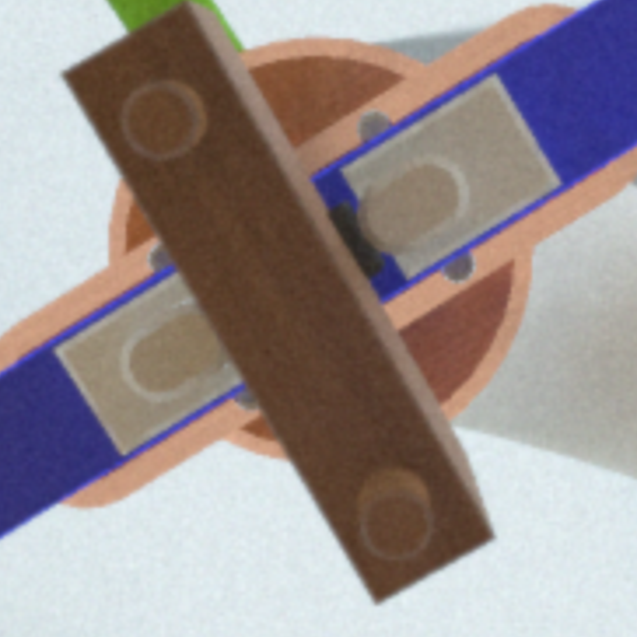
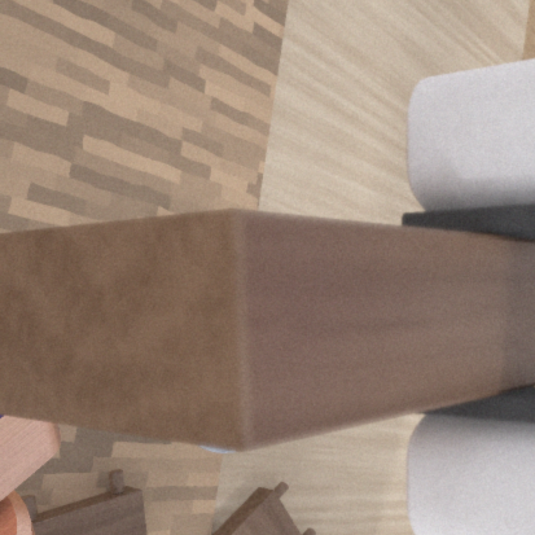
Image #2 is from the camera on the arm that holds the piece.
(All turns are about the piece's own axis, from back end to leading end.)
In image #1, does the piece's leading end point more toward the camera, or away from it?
toward
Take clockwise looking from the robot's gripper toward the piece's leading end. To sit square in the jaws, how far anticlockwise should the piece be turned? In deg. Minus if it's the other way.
-2
